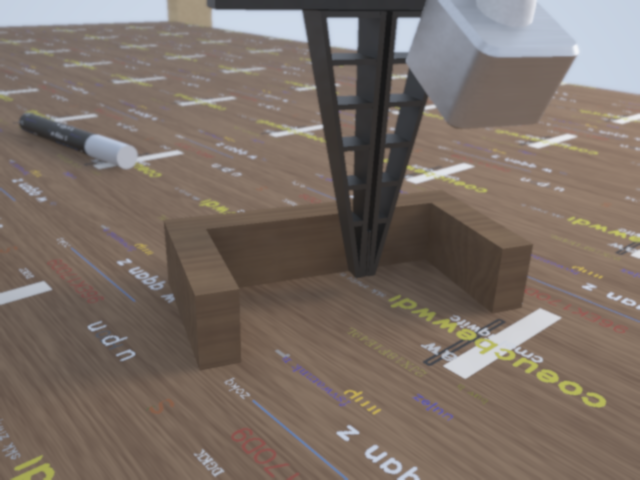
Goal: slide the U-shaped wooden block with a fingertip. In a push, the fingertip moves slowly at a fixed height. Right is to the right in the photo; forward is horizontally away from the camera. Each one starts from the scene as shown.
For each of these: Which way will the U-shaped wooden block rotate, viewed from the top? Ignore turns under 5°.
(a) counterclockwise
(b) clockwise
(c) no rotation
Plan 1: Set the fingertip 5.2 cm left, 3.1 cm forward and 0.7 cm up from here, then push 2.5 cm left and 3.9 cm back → a
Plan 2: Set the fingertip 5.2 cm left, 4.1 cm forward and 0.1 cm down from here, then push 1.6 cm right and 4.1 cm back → a
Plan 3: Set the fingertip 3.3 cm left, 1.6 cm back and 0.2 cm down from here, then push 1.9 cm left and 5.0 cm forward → b
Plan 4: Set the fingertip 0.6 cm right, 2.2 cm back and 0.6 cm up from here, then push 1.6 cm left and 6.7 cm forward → a
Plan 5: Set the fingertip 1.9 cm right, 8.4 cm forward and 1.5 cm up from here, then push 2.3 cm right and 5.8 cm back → b
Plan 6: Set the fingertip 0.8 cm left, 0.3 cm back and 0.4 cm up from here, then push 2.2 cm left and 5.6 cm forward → c
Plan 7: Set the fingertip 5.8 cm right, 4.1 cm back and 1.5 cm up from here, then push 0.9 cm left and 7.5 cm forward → a
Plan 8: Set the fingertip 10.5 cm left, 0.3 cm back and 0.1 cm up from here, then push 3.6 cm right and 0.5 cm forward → c
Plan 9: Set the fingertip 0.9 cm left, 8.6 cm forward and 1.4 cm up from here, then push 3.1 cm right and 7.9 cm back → b
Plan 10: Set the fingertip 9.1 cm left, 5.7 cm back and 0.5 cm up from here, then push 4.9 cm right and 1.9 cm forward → a
